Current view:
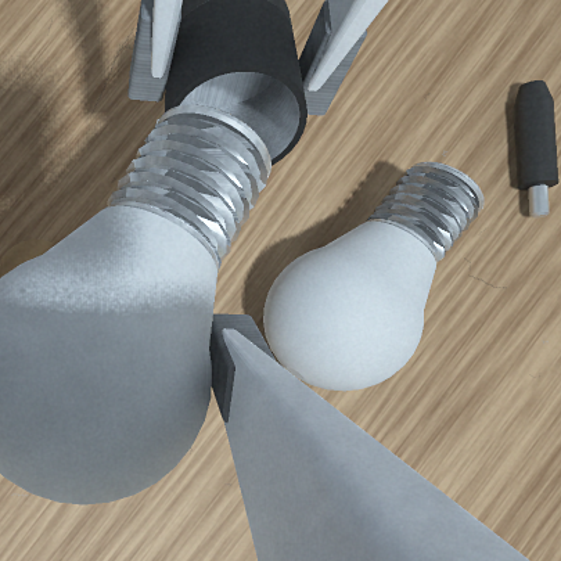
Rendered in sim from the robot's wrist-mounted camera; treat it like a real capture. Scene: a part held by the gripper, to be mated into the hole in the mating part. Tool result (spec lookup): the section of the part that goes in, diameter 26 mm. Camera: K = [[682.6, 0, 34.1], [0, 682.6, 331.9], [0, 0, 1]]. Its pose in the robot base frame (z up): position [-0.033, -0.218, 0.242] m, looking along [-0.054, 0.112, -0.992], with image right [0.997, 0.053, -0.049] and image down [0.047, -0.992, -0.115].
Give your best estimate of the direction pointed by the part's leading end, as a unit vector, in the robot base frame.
[0.45, 0.88, -0.18]

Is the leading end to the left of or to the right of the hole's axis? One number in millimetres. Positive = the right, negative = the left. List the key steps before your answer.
Leading end at (213, 147), hole at (234, 126)
Gap along the axis ≈ 14.3 mm
Pushed straight in, it lands at (210, 104)
Its miss has a component of 22.0 px to the left
Scale that way ≈ 4.79 px/mm
Offset = 22.0 / 4.79 = 4.6 mm
Final answer: -4.6

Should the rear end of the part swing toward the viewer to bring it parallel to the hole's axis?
yes

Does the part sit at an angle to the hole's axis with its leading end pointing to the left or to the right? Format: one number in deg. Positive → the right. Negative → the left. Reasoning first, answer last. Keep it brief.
Leading end at (213, 147)
50 mm back along its center line: (95, 352)
If it were straight, that would be at (225, 351)
The difference has a component of 135.6 px to the left
At about 5.8 px/mm, that's 135.6 / 5.8 = 23.4 mm
Its rear end leans asin(23.4 / 50) = 28° that way, so its leading end points to the right
Final answer: 28

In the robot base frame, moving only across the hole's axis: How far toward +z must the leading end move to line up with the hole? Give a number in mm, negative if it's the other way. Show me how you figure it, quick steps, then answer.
Move to the right ≈ 4.6 mm, along [0.97, 0.09, 0.24]
Move away from the viewer ≈ 6.7 mm, along [0.26, -0.47, -0.84]
z: 4.6 × 0.24 + 6.7 × -0.84 = -4.5 mm
Final answer: -4.5

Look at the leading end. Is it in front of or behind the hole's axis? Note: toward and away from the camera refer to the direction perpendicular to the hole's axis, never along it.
in front

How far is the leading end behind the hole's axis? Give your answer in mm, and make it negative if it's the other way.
-6.7

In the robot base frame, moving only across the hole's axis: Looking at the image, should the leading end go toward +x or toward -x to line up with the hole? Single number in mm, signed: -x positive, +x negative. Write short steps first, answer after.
Move to the right ≈ 4.6 mm, along [0.97, 0.09, 0.24]
Move away from the viewer ≈ 6.7 mm, along [0.26, -0.47, -0.84]
x: 4.6 × 0.97 + 6.7 × 0.26 = 6.2 mm
Final answer: -6.2

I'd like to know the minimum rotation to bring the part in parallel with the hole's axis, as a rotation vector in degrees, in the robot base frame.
[-16, 12, 21]
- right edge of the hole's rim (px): (299, 116)
